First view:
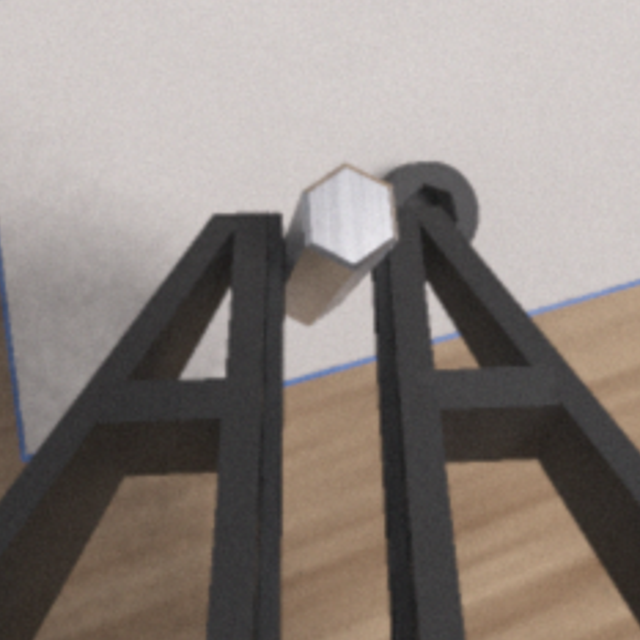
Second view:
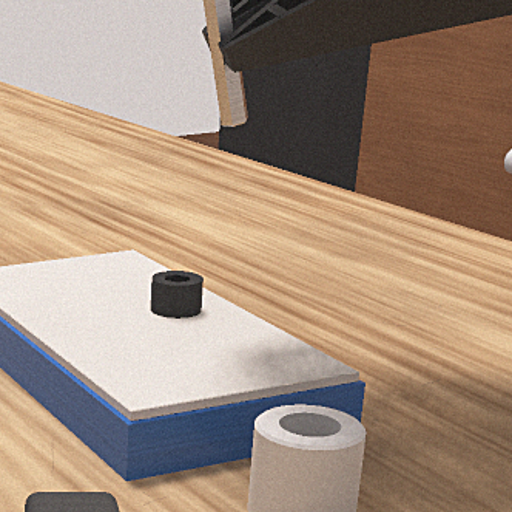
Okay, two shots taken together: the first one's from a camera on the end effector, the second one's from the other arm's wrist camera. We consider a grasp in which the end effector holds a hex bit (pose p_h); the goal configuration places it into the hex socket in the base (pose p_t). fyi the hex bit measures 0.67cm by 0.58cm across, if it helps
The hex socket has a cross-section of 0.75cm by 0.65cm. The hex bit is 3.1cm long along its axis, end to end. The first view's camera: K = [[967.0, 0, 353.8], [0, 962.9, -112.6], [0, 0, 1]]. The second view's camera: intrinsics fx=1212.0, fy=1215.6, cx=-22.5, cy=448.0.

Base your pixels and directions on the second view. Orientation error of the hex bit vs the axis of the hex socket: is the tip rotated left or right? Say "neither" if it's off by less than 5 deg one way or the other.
right
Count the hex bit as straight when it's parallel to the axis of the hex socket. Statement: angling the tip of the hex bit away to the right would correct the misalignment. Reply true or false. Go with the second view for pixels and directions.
false
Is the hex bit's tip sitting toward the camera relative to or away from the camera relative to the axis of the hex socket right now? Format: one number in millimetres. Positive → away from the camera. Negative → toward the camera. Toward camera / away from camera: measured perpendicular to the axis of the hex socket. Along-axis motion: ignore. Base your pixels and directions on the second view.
-19.7
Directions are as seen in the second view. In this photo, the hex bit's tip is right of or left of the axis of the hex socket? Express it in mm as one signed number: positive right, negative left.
12.0
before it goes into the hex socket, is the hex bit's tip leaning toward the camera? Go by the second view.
no
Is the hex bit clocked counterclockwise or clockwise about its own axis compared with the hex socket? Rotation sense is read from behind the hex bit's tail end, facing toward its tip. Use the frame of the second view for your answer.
clockwise
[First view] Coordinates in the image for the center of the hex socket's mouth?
(431, 212)
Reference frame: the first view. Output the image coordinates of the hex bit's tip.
(306, 287)
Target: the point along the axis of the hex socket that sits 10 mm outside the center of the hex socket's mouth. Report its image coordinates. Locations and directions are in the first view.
(449, 214)
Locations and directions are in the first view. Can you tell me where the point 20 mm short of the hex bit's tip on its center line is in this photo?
(331, 246)
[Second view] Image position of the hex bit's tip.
(235, 122)
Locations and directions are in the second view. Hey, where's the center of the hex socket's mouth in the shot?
(177, 277)
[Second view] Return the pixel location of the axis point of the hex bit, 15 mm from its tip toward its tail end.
(225, 59)
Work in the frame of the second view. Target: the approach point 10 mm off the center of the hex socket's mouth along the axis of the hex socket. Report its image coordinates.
(179, 241)
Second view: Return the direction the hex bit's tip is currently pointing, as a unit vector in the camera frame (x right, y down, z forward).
[0.24, 0.86, 0.46]
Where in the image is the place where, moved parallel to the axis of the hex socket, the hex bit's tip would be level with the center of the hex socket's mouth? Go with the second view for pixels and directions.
(222, 302)
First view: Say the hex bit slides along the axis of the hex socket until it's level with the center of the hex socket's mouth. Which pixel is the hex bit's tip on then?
(267, 255)
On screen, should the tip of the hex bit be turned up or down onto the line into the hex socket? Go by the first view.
up
